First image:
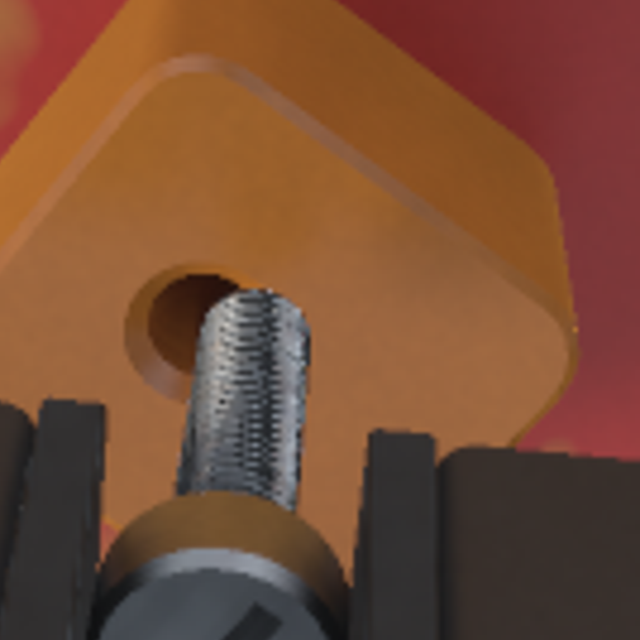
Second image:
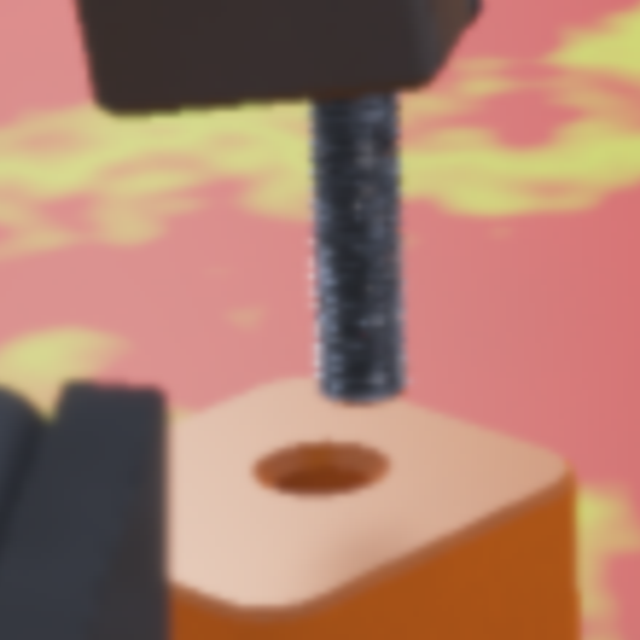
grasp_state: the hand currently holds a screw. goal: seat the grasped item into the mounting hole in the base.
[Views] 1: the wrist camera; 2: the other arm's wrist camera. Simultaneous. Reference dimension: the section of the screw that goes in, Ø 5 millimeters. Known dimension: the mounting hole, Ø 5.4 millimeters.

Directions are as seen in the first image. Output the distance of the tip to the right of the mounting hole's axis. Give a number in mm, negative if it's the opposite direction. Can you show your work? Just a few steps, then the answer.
Tip at (256, 336), mounting hole at (203, 335)
Gap along the axis ≈ 5.6 mm
Pushed straight in, it lands at (260, 282)
Its miss has a component of 51.8 px right
Scale that way ≈ 21.47 px/mm
Offset = 51.8 / 21.47 = 2.4 mm
Final answer: +2.4
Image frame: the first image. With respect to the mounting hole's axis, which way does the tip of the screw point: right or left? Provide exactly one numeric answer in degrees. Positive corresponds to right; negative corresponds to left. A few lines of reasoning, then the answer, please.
Tip at (256, 336)
20 mm back along its center line: (227, 565)
If it were straight, that would be at (235, 569)
The difference has a component of 8.8 px left
At about 26.42 px/mm, that's 8.8 / 26.42 = 0.3 mm
Its rear end leans asin(0.3 / 20) = 1° that way, so its tip points right
Final answer: +1
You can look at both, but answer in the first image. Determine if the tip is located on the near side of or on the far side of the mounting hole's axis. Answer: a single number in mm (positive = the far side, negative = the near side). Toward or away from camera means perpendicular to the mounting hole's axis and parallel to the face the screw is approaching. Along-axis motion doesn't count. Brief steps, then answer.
The first image: tip at (256, 336), mounting hole at (203, 335)
The second image: tip at (362, 390), mounting hole at (321, 468)
Let g be the gap along the axis, d the offset away from the first image's camera, and s the offset to the right in the first image
s ≈ 2.4 mm
In the first image it looks -0.2 mm out along the axis: 0.44 g + 0.9 d - 0.02 s = -0.2
In the second image it looks 3.9 mm out along the axis: 0.92 g + 0.09 d - 0.39 s = 3.9
Solving: g = 5.5 mm, d = -2.9 mm
Final answer: -2.9
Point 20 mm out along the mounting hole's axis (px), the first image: (175, 554)
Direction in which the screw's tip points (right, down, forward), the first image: [0.10, -0.38, 0.92]
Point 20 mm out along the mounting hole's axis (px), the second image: (305, 114)
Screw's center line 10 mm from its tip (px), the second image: (356, 210)
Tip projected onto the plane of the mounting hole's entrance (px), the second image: (366, 489)
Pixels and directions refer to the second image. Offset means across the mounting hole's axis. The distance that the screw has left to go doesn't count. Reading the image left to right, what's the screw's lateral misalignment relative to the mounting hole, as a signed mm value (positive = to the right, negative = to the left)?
+2.3 mm
